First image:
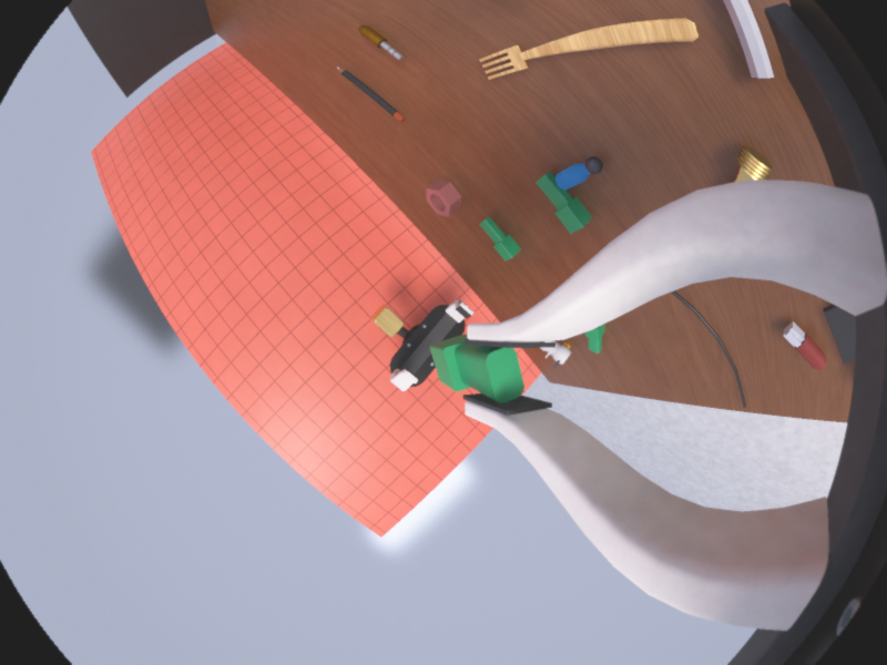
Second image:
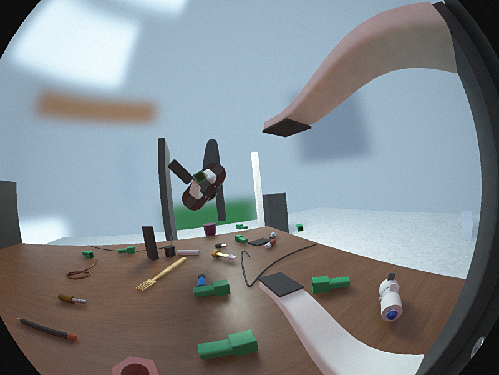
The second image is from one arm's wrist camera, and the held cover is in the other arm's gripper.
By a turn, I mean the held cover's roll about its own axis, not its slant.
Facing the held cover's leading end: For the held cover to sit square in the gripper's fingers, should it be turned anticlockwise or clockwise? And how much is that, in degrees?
anticlockwise, 18.0 degrees
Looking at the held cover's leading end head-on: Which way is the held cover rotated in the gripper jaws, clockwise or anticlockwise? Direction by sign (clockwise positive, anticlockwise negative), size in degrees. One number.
18.0
